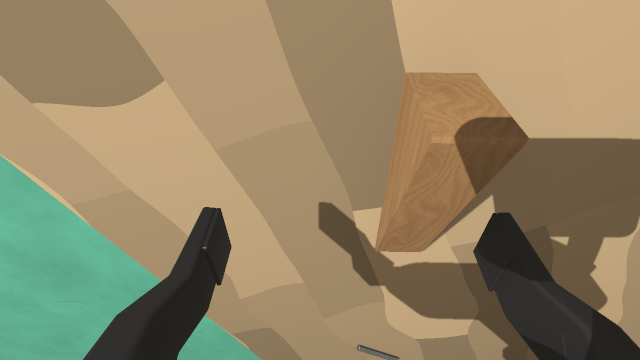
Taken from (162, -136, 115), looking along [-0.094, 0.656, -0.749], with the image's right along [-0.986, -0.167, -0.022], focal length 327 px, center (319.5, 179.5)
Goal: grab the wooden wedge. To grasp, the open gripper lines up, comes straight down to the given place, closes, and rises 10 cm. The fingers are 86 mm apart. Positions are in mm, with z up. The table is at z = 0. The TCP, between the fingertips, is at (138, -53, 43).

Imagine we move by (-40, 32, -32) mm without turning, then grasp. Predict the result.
It's held firmly, and lifts cleanly.
